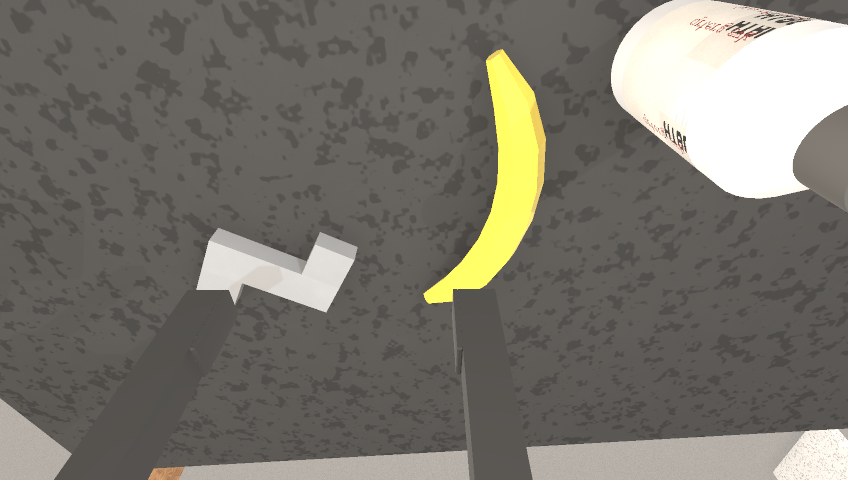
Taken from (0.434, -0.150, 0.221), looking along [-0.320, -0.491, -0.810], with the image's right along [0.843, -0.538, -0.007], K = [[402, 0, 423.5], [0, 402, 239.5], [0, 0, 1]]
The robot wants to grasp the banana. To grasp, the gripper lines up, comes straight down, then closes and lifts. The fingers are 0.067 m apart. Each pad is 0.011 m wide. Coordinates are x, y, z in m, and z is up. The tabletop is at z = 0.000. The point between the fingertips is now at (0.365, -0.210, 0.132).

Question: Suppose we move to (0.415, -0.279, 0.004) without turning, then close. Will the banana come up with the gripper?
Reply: Yes.

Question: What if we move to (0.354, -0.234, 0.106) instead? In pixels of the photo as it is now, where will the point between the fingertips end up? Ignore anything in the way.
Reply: (370, 301)

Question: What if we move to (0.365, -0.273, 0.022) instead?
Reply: (439, 235)

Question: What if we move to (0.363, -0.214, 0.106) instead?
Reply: (356, 259)

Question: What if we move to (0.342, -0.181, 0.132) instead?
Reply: (217, 271)
